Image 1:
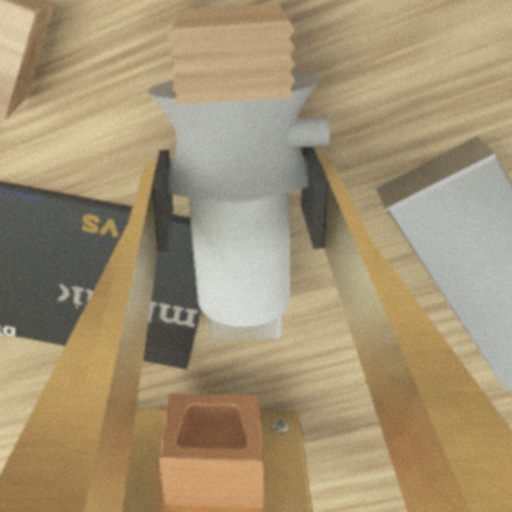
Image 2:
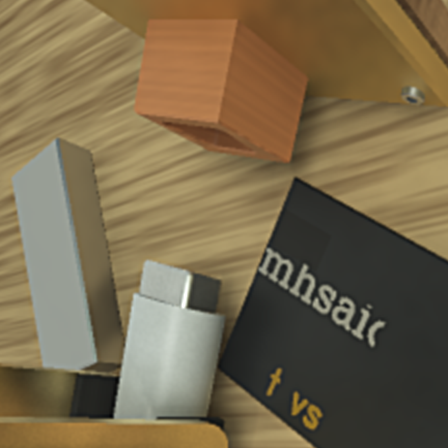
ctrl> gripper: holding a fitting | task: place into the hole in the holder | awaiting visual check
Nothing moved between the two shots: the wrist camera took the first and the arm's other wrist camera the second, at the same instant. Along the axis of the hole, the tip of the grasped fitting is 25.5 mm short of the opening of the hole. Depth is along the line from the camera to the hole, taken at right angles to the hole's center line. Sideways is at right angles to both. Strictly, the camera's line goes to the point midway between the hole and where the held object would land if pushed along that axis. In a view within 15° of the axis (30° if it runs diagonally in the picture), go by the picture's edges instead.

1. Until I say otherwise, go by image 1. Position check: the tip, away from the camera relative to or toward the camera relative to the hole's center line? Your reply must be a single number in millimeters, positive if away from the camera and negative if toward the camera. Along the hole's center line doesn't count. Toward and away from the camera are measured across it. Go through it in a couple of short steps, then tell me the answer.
Image 1: tip at [245, 322], hole at [211, 424]
Image 2: tip at [187, 270], hole at [213, 138]
Let g be the gap along the axis, d the offset away from image 1's camera, and s the offset to the right in image 1
s ≈ 9.0 mm
In image 1 it looks 20.2 mm out along the axis: 0.61 g + 0.79 d - 0.04 s = 20.2
In image 2 it looks 27.0 mm out along the axis: 0.98 g + 0.11 d + 0.15 s = 27.0
Solving: g = 25.5 mm, d = 6.4 mm
=> +6.4
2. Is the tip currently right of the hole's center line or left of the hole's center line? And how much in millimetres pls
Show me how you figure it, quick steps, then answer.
Tip at [245, 322], hole at [211, 424]
Gap along the axis ≈ 25.5 mm
Pushed straight in, it lands at [247, 401]
Its miss has a component of 36.5 px right
Scale that way ≈ 4.08 px/mm
Offset = 36.5 / 4.08 = 8.9 mm
=> Right, 8.9 mm
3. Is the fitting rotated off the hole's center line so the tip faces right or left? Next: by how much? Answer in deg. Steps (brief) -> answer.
Tip at [245, 322]
50 mm back along its center line: [234, 125]
If it were straight, that would be at [239, 125]
The difference has a component of 5.1 px left
At about 5.08 px/mm, that's 5.1 / 5.08 = 1.0 mm
Its rear end leans asin(1.0 / 50) = 1° that way, so its tip points right
=> Right, 1°
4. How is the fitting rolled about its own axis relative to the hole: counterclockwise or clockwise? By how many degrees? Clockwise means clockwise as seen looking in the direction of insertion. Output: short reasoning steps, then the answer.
Across its tip, its midline runs from [212, 323] to [277, 321]
Matched to the hole, that would run from [212, 322] to [278, 322]
So it's rolled about 2° counterclockwise
=> Counterclockwise, 2°
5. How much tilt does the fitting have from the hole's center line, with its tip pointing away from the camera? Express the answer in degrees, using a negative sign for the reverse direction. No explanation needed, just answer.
0
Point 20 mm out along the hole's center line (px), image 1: [207, 362]
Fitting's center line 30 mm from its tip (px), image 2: [163, 402]
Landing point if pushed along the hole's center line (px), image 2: [210, 148]
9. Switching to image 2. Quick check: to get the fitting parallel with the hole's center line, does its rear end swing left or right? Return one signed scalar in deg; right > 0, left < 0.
-1
